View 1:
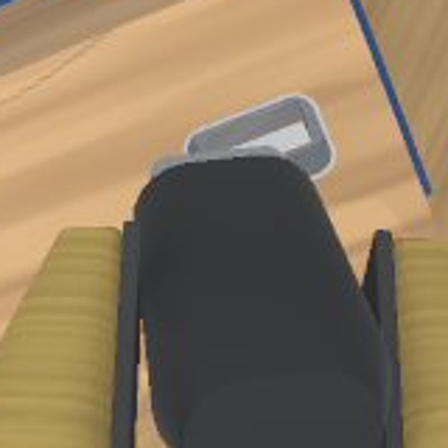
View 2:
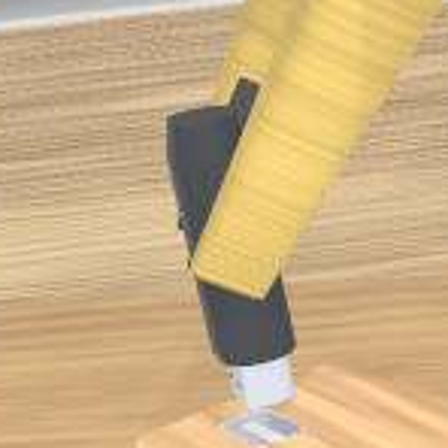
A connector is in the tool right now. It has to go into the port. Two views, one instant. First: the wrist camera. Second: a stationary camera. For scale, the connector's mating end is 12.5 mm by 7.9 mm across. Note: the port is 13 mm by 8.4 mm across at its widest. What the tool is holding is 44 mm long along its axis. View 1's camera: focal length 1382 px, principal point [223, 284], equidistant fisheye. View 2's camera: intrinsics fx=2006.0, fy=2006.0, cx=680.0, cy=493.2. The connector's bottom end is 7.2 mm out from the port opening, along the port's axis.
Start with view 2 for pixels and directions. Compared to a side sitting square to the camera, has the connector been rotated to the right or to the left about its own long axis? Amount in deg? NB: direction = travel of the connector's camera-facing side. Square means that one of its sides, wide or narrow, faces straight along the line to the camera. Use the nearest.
Right, 9°
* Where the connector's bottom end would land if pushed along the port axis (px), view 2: [272, 435]
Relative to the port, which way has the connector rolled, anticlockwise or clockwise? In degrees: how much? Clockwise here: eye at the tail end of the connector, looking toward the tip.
Clockwise, 18°
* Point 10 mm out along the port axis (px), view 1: [263, 191]
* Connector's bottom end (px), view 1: [218, 190]
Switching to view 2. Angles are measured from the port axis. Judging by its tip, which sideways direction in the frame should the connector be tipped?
Left
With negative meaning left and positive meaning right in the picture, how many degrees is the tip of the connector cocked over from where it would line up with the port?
2°
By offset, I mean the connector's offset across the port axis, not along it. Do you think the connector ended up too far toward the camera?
Yes
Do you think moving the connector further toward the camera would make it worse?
Yes
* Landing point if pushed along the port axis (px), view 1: [218, 162]
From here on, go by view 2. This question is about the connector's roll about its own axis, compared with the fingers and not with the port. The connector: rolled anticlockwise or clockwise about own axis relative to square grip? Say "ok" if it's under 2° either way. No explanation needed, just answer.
Anticlockwise
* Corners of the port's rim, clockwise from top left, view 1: [181, 139], [306, 90], [337, 166], [214, 212]
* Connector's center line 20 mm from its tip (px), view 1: [242, 279]
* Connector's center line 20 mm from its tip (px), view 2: [236, 272]
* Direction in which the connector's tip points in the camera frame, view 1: [-0.10, -0.42, 0.90]
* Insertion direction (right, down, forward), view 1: [-0.01, -0.44, 0.90]
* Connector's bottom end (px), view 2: [264, 394]
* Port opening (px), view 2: [262, 427]
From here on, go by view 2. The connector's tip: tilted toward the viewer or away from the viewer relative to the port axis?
Toward
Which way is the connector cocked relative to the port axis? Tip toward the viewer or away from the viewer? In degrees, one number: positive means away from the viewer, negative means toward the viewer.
-5
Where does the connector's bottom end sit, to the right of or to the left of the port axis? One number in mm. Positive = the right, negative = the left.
+1.3
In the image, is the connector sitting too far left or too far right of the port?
Right
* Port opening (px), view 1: [259, 152]
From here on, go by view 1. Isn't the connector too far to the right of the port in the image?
No
